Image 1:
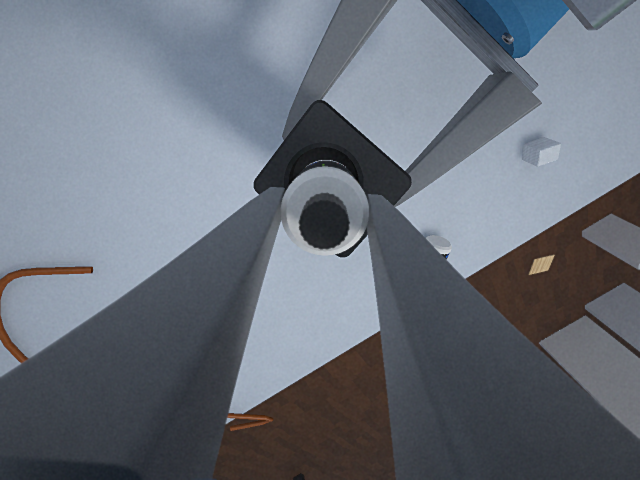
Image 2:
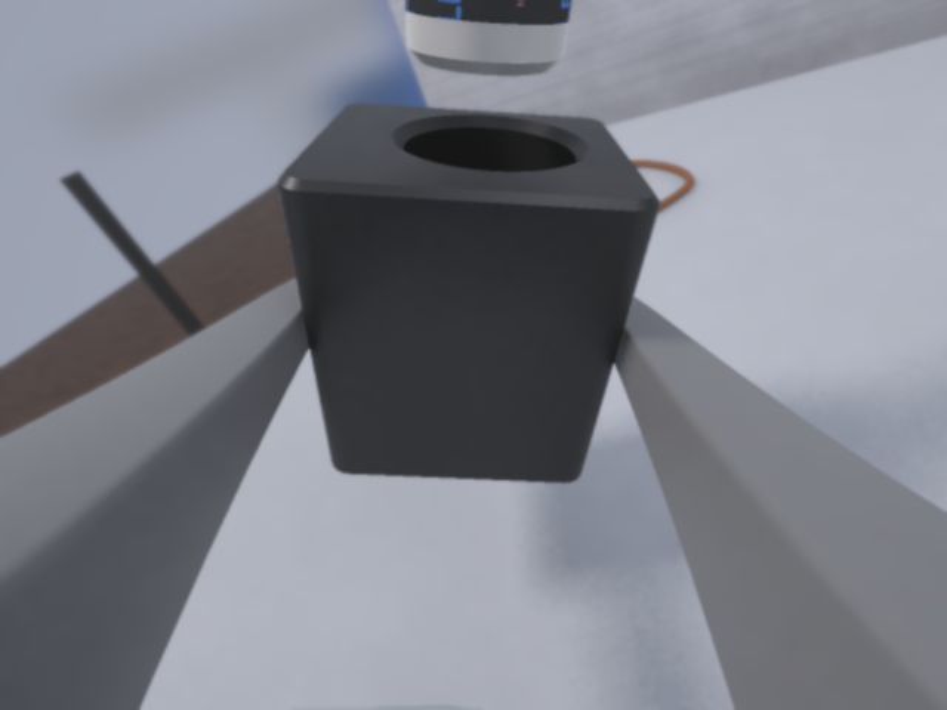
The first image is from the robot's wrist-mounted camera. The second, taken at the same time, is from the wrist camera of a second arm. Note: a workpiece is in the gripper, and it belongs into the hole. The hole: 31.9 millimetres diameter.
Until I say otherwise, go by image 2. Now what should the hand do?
It's lined up and straight, so slide it straight in.
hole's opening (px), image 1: (323, 183)
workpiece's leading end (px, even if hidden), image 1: (325, 191)
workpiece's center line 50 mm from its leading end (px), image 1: (324, 218)
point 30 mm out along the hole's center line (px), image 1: (322, 194)
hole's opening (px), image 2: (490, 139)
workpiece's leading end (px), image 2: (484, 63)
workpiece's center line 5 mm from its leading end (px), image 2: (486, 28)
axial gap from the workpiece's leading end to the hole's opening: 12 mm
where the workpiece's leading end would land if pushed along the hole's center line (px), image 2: (480, 137)
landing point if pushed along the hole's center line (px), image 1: (326, 187)
